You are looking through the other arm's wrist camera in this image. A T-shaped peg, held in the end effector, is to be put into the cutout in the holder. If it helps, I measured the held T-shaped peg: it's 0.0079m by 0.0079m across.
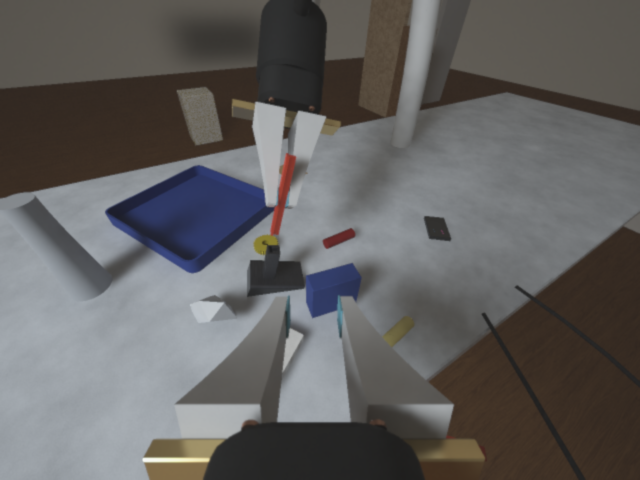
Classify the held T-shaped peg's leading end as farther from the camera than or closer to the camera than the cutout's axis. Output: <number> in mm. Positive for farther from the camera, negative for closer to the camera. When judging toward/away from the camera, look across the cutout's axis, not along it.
0.2
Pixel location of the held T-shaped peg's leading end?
(274, 233)
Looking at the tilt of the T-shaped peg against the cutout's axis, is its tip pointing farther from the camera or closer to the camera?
closer
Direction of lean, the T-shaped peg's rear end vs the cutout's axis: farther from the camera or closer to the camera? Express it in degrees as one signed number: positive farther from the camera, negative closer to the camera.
5
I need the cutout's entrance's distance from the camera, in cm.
27.1 cm
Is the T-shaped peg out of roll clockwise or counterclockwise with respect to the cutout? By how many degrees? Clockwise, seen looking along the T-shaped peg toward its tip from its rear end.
Unclear from this view: somewhere between 16° clockwise and 27° counterclockwise. A closer look or another angle would help.
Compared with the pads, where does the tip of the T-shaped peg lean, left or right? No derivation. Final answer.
left
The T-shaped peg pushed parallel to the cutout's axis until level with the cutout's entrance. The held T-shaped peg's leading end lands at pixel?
(271, 248)
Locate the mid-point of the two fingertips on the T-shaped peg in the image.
(280, 206)
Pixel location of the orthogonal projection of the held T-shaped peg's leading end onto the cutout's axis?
(276, 234)
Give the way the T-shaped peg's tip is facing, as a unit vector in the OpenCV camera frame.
[-0.25, 0.80, 0.54]
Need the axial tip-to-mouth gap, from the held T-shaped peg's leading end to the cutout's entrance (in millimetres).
20.9
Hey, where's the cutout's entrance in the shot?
(273, 249)
